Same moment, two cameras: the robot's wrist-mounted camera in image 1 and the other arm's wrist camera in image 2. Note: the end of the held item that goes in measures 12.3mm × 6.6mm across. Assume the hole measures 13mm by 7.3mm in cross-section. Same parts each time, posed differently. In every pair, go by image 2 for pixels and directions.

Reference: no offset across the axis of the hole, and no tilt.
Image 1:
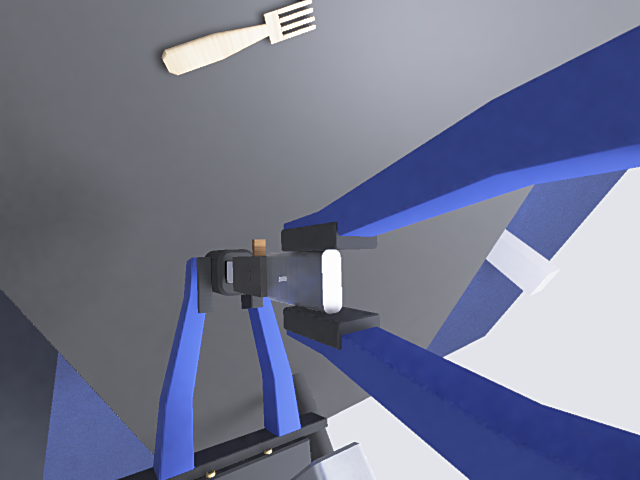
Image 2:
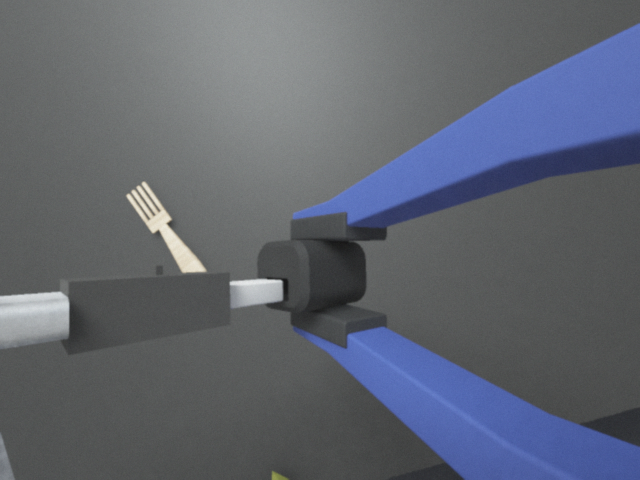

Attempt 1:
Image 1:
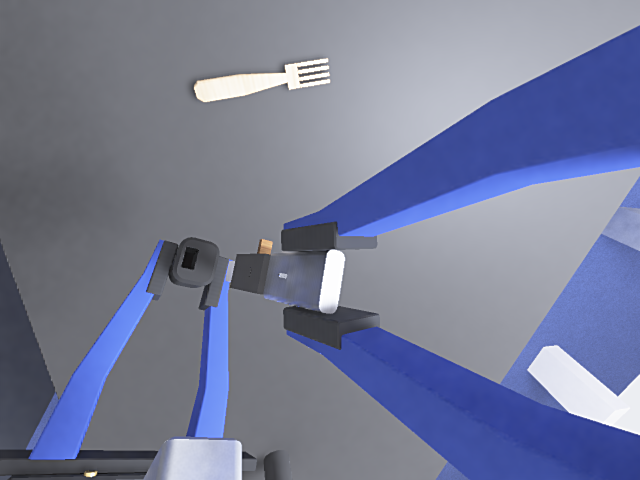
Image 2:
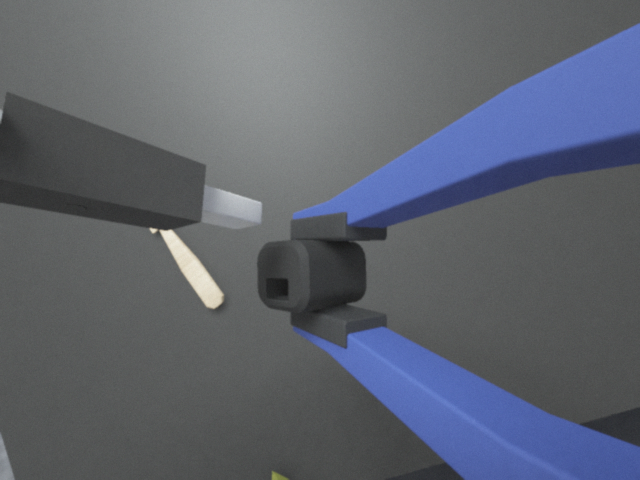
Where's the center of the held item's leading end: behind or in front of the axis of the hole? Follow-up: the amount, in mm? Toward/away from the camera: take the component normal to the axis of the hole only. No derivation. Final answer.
3.9 mm in front
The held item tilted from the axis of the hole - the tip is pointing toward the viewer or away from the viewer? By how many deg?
6° away
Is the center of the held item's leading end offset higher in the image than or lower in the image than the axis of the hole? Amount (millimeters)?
23.6 mm higher
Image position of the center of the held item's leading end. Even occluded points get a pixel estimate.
x=249, y=216
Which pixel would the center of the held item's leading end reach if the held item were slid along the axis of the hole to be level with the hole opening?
x=282, y=219
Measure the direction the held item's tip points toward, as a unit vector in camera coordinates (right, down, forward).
[0.64, 0.14, 0.76]

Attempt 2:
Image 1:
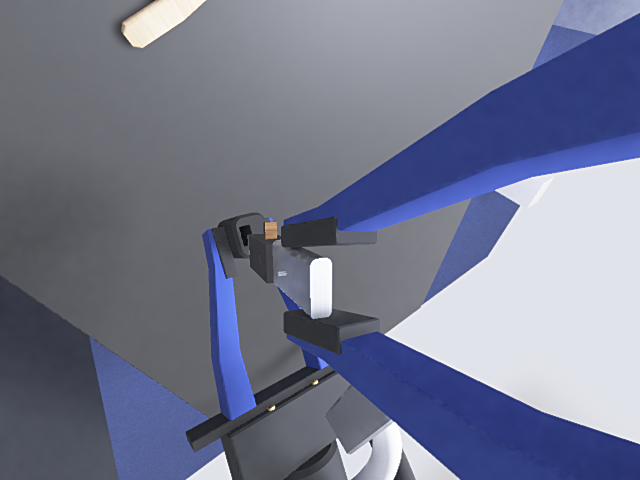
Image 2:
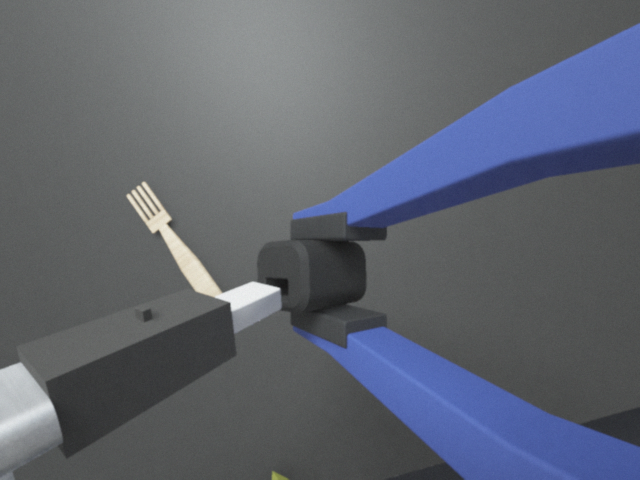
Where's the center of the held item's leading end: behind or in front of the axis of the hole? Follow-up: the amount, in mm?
5.6 mm in front
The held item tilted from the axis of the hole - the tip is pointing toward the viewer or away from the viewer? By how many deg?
7° away
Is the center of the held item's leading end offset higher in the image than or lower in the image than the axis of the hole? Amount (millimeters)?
1.4 mm lower
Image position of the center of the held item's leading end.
x=267, y=294
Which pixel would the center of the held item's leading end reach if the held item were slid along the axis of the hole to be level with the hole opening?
x=286, y=292
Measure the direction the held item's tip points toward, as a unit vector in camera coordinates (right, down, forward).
[0.58, -0.20, 0.79]

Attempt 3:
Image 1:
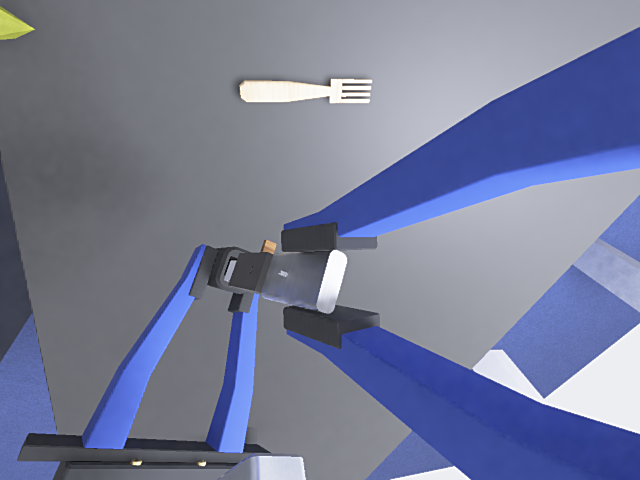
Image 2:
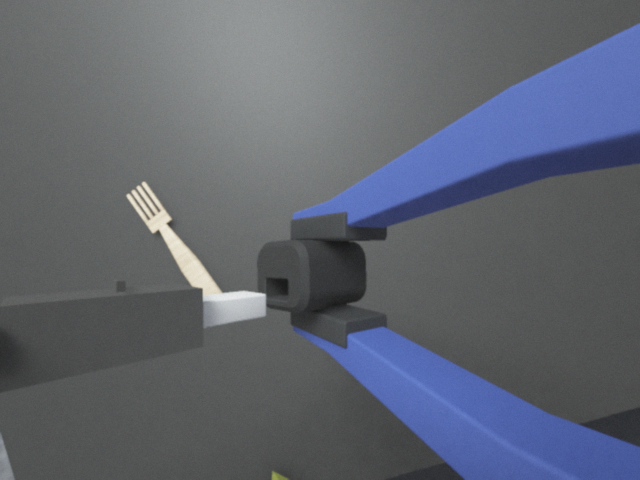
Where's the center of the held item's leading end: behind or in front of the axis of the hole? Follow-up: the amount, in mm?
3.2 mm in front
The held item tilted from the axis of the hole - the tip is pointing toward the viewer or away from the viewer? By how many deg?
0°
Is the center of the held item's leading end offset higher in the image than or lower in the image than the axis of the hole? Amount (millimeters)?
3.6 mm lower
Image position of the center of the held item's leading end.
x=255, y=303
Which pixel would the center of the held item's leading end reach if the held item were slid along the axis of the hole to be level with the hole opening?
x=282, y=299
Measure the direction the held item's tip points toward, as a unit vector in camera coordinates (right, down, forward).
[0.72, 0.01, 0.70]

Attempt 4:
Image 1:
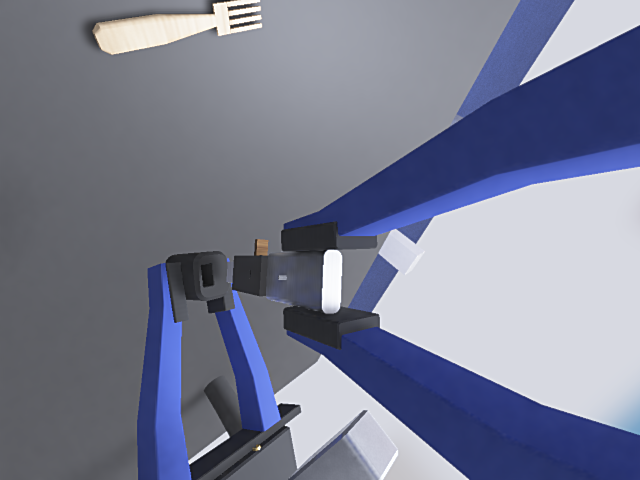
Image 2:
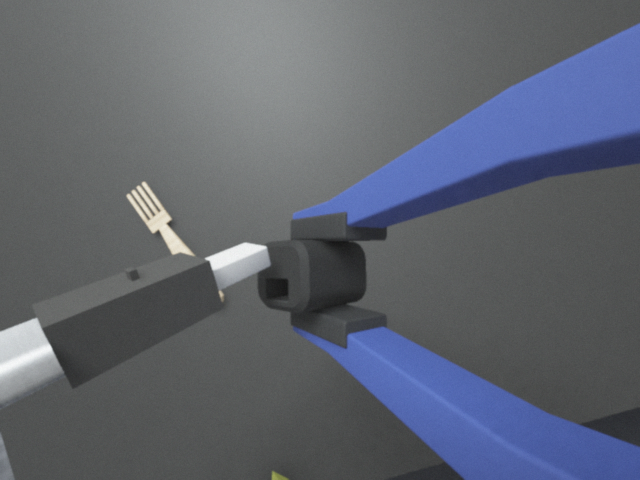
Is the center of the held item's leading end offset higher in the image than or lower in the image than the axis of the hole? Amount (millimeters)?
12.2 mm higher
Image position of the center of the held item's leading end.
x=257, y=253
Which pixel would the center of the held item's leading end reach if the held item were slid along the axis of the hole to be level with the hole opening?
x=274, y=253
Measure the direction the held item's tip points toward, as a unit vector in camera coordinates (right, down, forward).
[0.66, -0.33, 0.67]
